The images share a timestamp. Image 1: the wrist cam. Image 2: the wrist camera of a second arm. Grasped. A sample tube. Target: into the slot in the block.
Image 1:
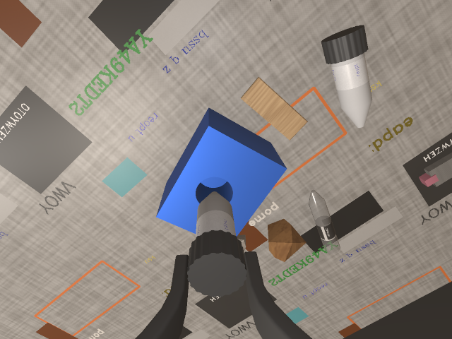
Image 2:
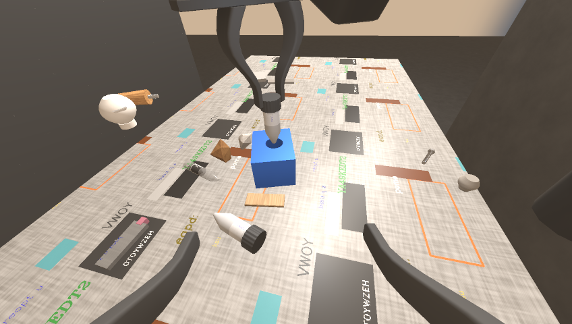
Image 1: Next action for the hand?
It's lined up and straight, so push it straight in.
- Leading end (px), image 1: (214, 194)
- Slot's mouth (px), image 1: (214, 193)
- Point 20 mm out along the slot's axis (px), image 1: (215, 213)
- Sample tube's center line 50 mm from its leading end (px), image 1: (216, 256)
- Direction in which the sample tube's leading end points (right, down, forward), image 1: [-0.04, -0.42, 0.91]
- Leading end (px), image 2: (274, 142)
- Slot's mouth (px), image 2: (274, 143)
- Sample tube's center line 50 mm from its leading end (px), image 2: (270, 105)
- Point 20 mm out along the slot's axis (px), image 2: (272, 129)
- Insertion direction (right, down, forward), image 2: [0.04, 0.74, 0.67]
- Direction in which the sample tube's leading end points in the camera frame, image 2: [0.04, 0.74, 0.67]
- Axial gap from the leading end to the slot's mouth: 0.7 mm
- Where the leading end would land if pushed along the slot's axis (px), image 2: (274, 142)
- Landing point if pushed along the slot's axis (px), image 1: (214, 194)
